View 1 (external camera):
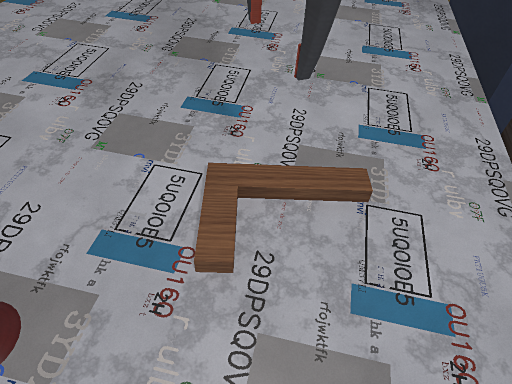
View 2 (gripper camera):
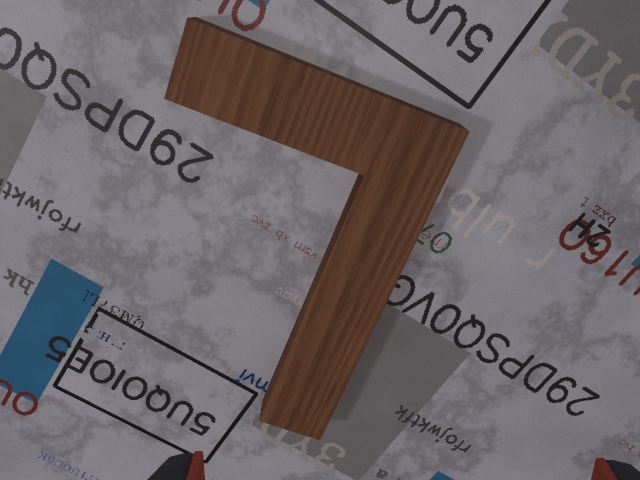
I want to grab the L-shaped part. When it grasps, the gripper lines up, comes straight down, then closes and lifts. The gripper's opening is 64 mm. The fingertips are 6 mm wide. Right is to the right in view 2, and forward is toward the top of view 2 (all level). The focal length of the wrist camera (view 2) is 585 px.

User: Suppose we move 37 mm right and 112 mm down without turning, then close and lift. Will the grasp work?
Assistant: No

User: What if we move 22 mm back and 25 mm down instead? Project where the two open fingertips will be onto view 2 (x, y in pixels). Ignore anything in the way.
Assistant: [233, 464] and [526, 468]

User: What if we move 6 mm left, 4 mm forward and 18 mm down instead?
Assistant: [188, 381] and [523, 387]

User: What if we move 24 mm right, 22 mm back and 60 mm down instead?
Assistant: [341, 372] and [574, 376]

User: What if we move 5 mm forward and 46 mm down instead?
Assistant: [240, 306] and [512, 310]

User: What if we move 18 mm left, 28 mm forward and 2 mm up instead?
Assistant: [64, 320] and [506, 328]

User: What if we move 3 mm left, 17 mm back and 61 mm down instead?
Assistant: [239, 351] and [474, 355]
